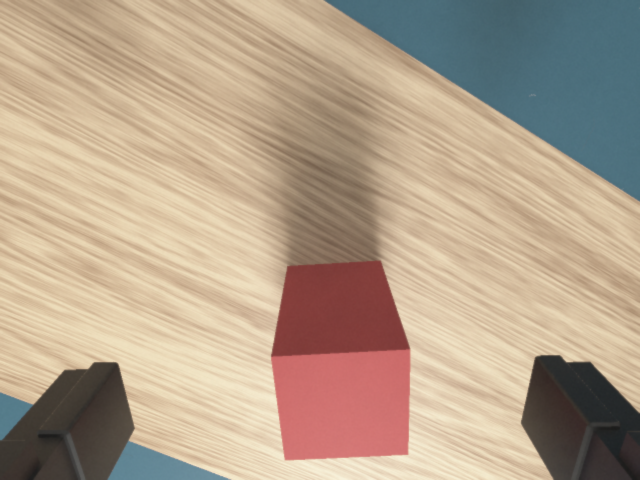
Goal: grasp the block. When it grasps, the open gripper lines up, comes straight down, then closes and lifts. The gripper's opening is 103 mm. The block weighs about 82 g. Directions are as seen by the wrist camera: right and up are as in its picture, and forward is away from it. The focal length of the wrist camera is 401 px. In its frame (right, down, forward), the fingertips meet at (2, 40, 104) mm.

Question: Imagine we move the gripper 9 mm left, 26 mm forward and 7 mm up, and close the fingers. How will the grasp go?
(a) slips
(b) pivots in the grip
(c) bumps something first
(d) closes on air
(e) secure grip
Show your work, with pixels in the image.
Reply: Open fingertips: (138, 342) and (457, 337)
Their height above the table: 42 mm
Way in: clear.
The fingers overlap it by 17 mm from their tips.
Width at the pads: 39 mm
Once gripped, the pads press on it head-on.
Weight: about 82 g
Center of mass: (339, 346), 14 mm horizontally from the middle of where it's gripped
The pads can hold that.
Answer: e
